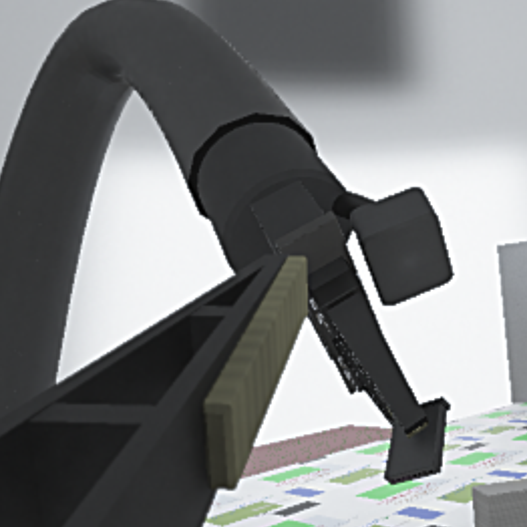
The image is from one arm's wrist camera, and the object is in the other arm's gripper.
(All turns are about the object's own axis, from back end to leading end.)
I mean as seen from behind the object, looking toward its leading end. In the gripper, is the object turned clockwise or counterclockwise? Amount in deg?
Clockwise, 23 degrees
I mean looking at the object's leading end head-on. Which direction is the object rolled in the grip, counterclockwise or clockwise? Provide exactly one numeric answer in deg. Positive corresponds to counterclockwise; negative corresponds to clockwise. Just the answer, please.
23
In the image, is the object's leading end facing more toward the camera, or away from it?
Toward
